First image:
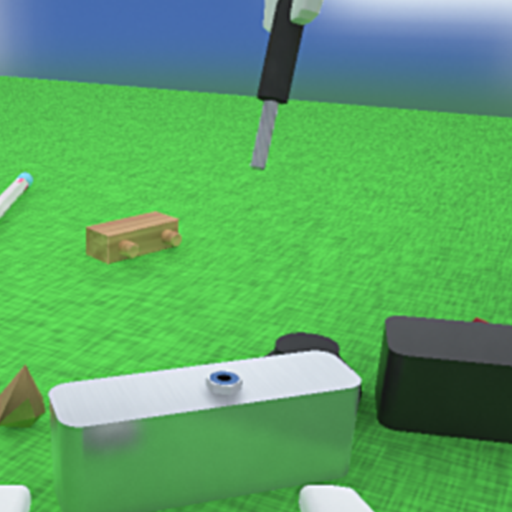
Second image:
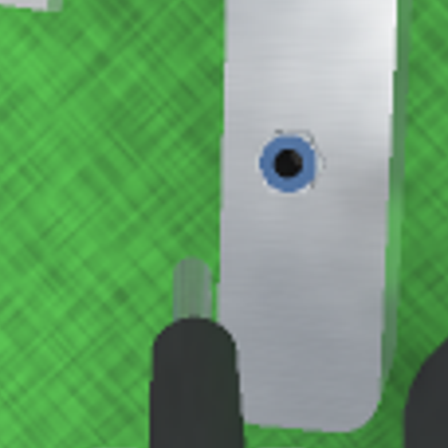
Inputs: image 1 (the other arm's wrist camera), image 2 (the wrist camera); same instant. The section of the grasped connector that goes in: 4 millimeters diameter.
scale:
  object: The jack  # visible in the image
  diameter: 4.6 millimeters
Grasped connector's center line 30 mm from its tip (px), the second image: [196, 423]
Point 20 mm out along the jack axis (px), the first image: [227, 315]
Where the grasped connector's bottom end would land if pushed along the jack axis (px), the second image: [282, 201]
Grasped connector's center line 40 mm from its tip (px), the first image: [290, 13]
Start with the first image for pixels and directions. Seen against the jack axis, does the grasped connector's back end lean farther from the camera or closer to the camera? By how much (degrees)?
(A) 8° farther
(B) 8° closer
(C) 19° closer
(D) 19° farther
D
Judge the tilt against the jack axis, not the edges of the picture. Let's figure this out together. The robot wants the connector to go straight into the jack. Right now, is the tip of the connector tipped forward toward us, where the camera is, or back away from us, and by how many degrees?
Forward toward us, 19 degrees.
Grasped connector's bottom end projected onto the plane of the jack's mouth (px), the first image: [243, 376]
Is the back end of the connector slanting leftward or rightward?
It slants rightward.
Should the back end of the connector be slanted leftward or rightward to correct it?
It should be slanted leftward.
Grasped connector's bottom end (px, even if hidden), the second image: [191, 271]
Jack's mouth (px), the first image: [224, 377]
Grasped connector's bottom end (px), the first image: [257, 169]
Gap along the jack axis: 61.2 mm
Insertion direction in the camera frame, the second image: [0.24, -0.13, 0.96]
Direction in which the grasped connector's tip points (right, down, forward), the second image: [0.00, -0.41, 0.91]
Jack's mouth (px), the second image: [288, 163]
